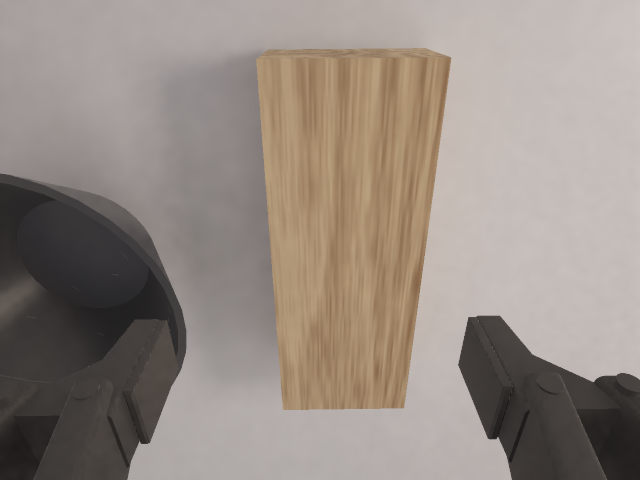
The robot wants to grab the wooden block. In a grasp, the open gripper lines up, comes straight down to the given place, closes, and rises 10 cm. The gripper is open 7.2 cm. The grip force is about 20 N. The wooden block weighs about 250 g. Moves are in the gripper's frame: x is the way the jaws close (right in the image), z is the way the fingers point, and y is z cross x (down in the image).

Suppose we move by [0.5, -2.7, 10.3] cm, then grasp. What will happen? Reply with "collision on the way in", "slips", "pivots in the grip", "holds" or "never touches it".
collision on the way in

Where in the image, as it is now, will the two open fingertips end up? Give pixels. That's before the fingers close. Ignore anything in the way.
[244, 129] and [410, 127]

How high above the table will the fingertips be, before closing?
0.7 cm
